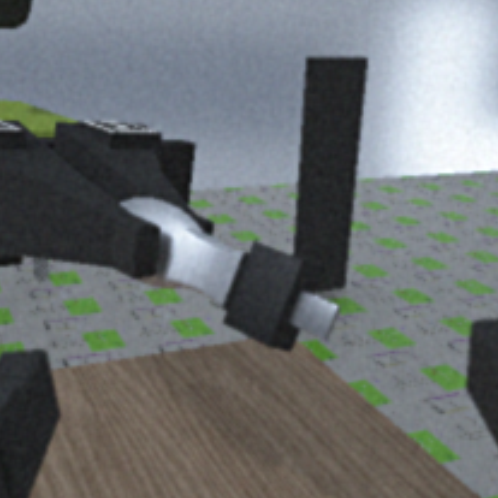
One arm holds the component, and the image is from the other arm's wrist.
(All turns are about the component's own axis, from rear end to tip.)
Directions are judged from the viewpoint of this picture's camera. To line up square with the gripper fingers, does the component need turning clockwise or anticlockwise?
Anticlockwise
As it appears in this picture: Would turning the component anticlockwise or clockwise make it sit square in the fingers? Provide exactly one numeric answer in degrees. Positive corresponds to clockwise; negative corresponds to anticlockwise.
-19
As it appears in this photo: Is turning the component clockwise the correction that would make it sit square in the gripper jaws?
No
